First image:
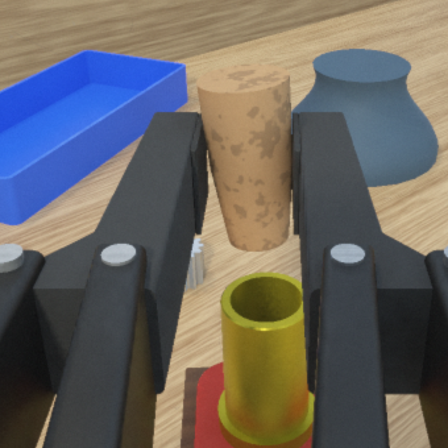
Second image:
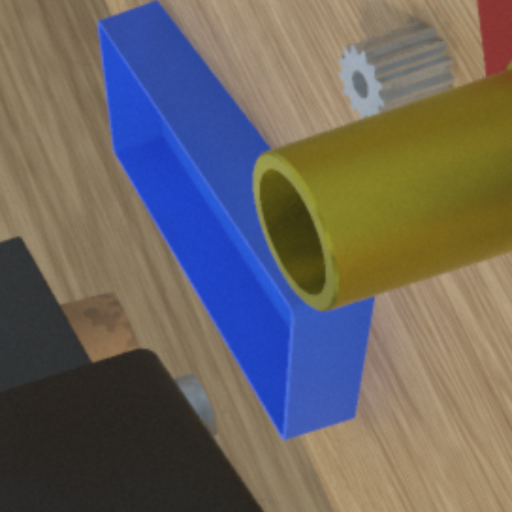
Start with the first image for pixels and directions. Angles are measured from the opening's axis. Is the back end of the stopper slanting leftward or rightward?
It slants leftward.
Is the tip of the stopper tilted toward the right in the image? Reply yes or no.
yes
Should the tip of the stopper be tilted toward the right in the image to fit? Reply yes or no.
no
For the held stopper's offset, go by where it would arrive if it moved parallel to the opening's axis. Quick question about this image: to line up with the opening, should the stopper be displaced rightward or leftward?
It should be displaced rightward.
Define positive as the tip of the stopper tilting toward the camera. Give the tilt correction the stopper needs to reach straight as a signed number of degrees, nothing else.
-3.4
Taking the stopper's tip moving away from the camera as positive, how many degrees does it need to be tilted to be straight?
3.4°
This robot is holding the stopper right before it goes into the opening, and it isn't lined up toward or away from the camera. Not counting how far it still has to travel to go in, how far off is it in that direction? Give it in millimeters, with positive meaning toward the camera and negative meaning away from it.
+11 mm
